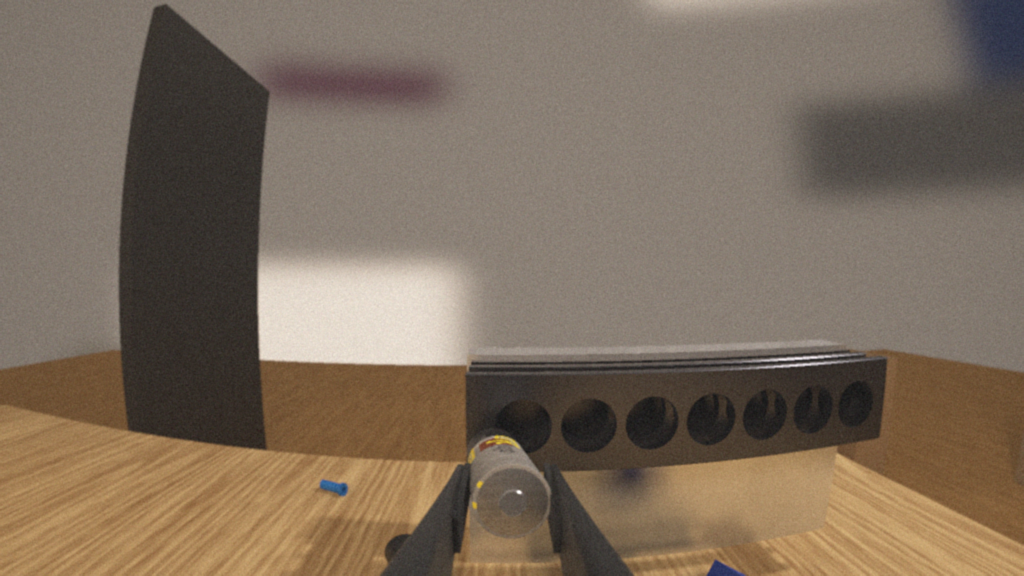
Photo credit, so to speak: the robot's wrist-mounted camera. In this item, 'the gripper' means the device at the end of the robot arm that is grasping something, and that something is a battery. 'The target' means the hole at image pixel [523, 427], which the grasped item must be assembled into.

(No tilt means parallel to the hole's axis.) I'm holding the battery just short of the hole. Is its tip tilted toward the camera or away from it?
Away from the camera.

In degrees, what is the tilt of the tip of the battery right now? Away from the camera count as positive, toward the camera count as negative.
+8°

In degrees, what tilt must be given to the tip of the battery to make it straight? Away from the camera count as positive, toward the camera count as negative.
-8°

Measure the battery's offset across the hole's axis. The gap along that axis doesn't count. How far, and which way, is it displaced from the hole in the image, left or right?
12.0 mm left

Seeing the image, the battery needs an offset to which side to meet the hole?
The right

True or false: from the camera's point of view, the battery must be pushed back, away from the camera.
False

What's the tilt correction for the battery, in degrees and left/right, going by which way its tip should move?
6° right

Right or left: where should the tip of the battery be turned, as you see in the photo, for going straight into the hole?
right
